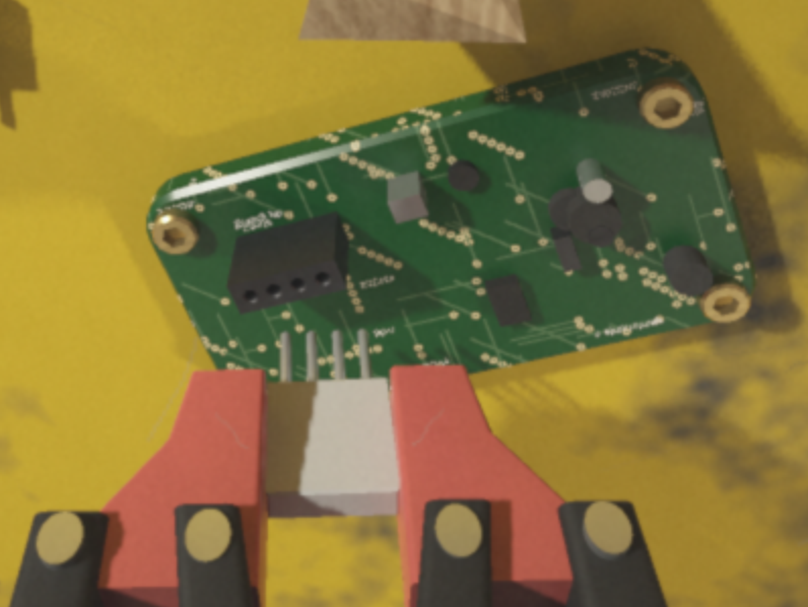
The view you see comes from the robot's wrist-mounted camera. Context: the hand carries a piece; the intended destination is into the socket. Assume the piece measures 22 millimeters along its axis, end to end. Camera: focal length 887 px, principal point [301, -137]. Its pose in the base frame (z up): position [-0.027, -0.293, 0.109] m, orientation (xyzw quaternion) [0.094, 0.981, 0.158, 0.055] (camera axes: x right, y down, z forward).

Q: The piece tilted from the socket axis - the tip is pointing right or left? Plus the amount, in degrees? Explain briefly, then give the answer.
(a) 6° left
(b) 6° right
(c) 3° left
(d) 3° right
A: Tip at [324, 334]
20 mm back along its center line: [332, 484]
If it were straight, that would be at [315, 477]
The difference has a component of 18.1 px right
At about 8.72 px/mm, that's 18.1 / 8.72 = 2.1 mm
Its back end leans asin(2.1 / 20) = 6° that way, so its tip points left
Answer: a

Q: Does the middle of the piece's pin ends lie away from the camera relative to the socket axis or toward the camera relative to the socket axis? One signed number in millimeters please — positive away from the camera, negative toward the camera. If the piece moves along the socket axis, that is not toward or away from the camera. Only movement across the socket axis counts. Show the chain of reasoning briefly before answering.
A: Tip at [324, 334], socket at [286, 287]
Gap along the axis ≈ 0.7 mm
Pushed straight in, it lands at [324, 330]
Its miss has a component of 37.4 px away from the camera
Scale that way ≈ 5.76 px/mm
Offset = 37.4 / 5.76 = 6.5 mm
Answer: 6.5

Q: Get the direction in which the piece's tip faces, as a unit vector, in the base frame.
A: [0.09, -0.08, -0.99]

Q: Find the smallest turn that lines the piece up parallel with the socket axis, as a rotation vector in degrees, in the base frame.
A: [4, 5, 0]

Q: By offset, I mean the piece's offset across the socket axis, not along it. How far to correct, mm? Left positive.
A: 5.7 mm

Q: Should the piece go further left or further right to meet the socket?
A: left

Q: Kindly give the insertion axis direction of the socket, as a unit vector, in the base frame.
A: [0.00, 0.00, -1.00]

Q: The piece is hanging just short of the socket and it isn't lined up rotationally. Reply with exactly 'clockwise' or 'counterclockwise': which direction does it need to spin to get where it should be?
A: counterclockwise

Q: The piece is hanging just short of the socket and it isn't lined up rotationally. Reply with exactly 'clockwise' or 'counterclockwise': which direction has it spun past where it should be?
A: clockwise

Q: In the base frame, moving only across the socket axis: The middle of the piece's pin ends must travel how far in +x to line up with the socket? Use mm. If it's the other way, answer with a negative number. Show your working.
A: Move right ≈ -5.7 mm, along [-0.96, 0.27, 0.00]
Move away from the camera ≈ -6.5 mm, along [0.27, 0.96, 0.00]
x: -5.7 × -0.96 + -6.5 × 0.27 = 3.7 mm
Answer: 3.7

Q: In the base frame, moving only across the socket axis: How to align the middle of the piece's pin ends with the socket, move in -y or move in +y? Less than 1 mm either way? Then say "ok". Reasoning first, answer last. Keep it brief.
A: Move right ≈ -5.7 mm, along [-0.96, 0.27, 0.00]
Move away from the camera ≈ -6.5 mm, along [0.27, 0.96, 0.00]
y: -5.7 × 0.27 + -6.5 × 0.96 = -7.8 mm
Answer: -y
